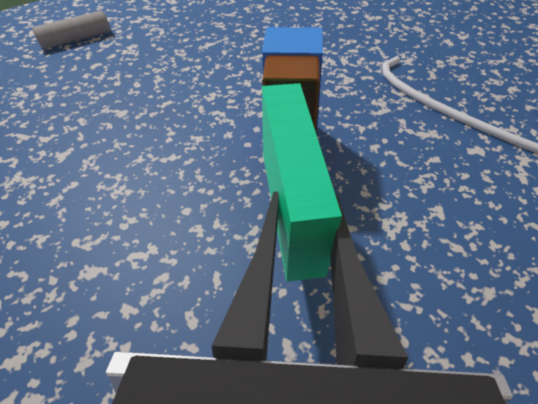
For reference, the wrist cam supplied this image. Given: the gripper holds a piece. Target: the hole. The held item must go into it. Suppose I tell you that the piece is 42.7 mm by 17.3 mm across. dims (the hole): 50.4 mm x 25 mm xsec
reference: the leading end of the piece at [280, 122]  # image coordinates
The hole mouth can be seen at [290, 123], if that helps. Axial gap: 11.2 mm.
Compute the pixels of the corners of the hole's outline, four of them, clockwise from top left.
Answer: [264, 80], [317, 81], [312, 159], [269, 158]
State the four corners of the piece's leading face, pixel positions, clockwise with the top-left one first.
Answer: [261, 86], [300, 83], [295, 153], [263, 155]
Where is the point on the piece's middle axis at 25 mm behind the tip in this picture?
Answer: [288, 158]
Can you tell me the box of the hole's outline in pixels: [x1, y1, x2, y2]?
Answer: [264, 80, 317, 159]
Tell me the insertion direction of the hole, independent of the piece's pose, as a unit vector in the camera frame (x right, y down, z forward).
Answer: [0.05, -0.78, 0.62]
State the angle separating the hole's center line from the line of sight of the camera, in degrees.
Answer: 38 degrees
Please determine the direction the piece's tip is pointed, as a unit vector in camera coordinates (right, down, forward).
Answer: [-0.16, -0.79, 0.59]
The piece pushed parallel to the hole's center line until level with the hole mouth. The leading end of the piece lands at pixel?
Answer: [281, 109]
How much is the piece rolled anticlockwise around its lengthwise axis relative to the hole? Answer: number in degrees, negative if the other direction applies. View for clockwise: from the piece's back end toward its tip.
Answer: -2
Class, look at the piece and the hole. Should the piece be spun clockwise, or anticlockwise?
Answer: anticlockwise
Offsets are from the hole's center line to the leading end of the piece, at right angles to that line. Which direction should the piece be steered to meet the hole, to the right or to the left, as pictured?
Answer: It should be steered to the right.
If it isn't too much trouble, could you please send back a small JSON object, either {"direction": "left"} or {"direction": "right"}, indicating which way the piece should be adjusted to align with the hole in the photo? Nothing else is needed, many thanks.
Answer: {"direction": "right"}
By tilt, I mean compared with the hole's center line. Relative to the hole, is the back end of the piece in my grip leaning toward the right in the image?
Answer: Yes
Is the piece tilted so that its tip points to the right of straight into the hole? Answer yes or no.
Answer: no
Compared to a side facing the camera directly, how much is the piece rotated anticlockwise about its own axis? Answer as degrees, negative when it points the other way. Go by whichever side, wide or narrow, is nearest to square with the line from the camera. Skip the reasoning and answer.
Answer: -12
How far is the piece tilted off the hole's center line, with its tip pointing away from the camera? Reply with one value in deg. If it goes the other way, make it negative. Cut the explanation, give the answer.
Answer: -1
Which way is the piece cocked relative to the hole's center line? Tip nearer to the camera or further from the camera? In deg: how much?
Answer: Nearer, 1 degree
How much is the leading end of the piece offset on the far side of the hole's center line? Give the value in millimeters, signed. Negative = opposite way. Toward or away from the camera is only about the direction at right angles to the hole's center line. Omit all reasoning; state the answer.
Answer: -8.7
